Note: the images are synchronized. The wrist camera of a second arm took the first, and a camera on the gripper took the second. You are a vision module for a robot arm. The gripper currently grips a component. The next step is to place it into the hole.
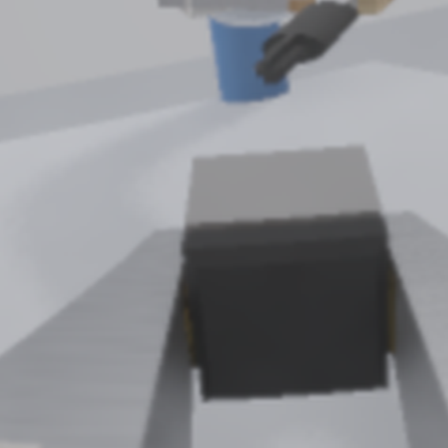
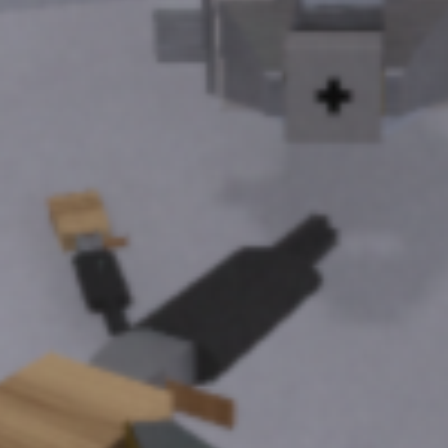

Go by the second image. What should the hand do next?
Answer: Tilt the component's back end 21.5° right and 4.9° toward the camera, pivoting on its tip. Move the component 2.0 mm left and 3.8 mm toward the camera. Then slide it straight in.
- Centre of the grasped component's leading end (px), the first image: x=266, y=73
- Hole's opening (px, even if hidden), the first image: x=283, y=223
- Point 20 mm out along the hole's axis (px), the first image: x=279, y=156
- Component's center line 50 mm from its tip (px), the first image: x=336, y=7
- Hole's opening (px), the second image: x=333, y=96
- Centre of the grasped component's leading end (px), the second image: x=323, y=230
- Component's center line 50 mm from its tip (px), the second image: x=142, y=376
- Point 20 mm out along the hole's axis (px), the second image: x=329, y=122
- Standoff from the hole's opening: 67.2 mm
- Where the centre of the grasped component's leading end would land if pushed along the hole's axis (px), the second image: x=340, y=114
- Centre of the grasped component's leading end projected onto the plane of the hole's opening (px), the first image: x=275, y=249
